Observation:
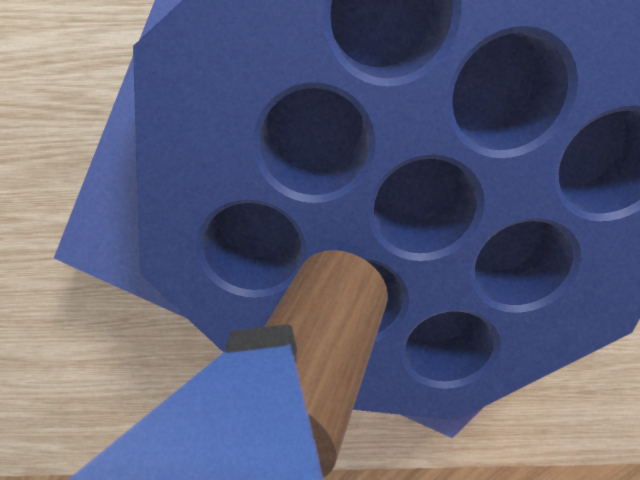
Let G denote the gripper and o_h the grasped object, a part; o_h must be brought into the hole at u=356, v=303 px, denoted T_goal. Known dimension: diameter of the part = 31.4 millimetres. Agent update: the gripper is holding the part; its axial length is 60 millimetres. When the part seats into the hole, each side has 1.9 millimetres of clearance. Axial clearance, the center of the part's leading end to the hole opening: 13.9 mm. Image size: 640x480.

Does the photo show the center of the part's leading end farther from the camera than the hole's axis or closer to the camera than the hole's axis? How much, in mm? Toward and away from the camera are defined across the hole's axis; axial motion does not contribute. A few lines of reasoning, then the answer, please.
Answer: Tip at [341, 290], hole at [356, 303]
Gap along the axis ≈ 13.9 mm
Pushed straight in, it lands at [339, 269]
Its miss has a component of 35.9 px closer to the camera
Scale that way ≈ 2.31 px/mm
Offset = 35.9 / 2.31 = 15.5 mm
Answer: closer, 15.5 mm
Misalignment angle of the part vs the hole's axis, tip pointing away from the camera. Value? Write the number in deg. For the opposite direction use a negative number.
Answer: -3
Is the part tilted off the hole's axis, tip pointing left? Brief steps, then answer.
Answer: Tip at [341, 290]
30 mm back along its center line: [312, 352]
If it were straight, that would be at [345, 347]
The difference has a component of 33.2 px left
At about 3.52 px/mm, that's 33.2 / 3.52 = 9.4 mm
Its back end leans asin(9.4 / 30) = 18° that way, so its tip points right
Answer: no
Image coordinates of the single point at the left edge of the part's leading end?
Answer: [297, 285]
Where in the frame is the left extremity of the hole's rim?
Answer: [310, 308]
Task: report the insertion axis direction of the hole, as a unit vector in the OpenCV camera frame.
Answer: [0.00, -0.45, 0.89]
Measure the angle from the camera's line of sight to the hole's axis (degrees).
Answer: 34 degrees
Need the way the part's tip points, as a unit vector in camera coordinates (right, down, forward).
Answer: [0.31, -0.51, 0.81]
